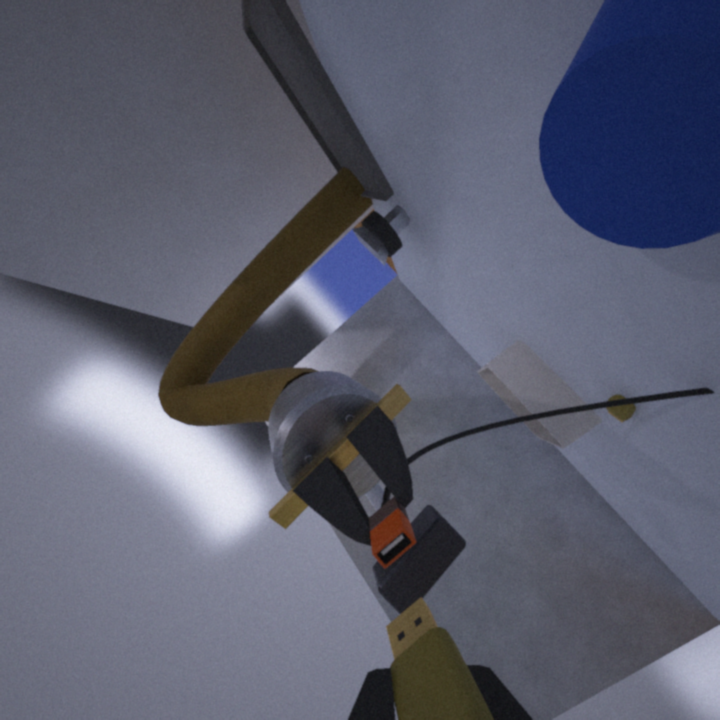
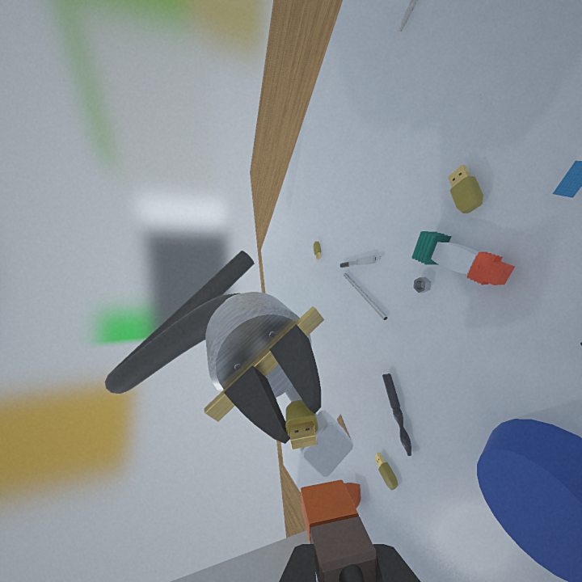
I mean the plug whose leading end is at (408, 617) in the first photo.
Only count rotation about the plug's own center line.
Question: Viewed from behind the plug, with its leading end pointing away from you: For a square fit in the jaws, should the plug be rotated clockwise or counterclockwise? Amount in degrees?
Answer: 32 degrees clockwise

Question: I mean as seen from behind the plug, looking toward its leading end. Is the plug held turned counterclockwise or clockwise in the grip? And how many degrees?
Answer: 32 degrees counterclockwise

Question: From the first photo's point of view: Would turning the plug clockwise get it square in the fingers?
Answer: Yes
